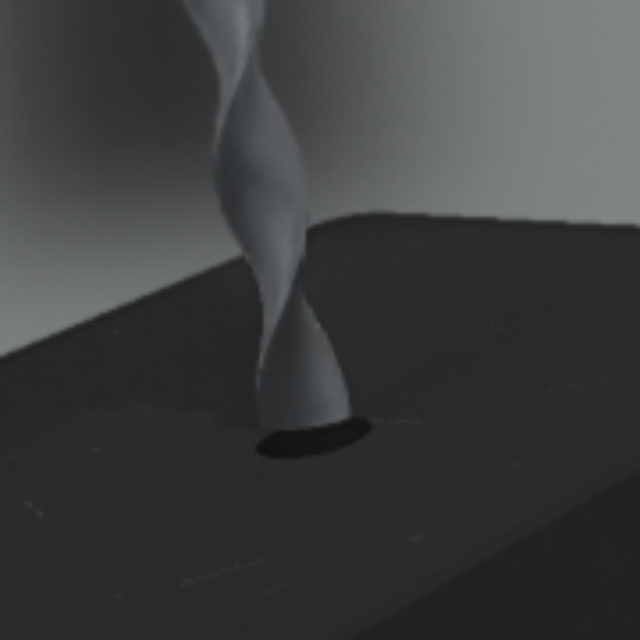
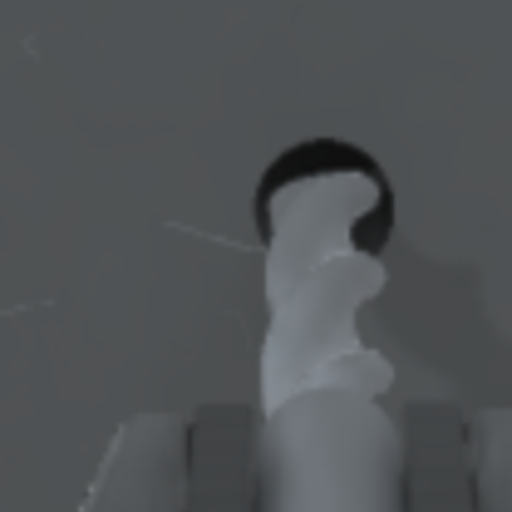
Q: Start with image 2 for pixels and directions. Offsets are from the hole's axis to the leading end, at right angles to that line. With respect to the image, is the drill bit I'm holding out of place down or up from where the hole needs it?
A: up

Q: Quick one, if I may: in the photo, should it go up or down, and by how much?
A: Down, 1 mm
